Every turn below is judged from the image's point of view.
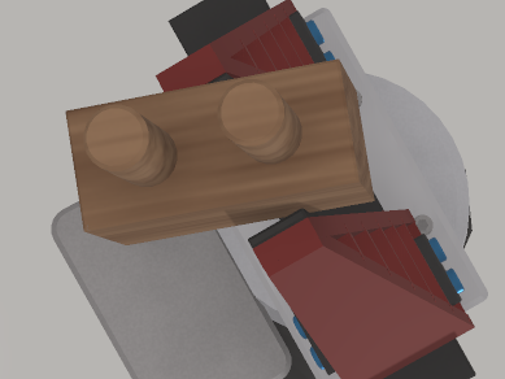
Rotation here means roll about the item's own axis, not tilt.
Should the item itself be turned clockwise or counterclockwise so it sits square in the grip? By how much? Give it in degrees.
Counterclockwise, 19.7°
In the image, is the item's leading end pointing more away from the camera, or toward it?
Toward
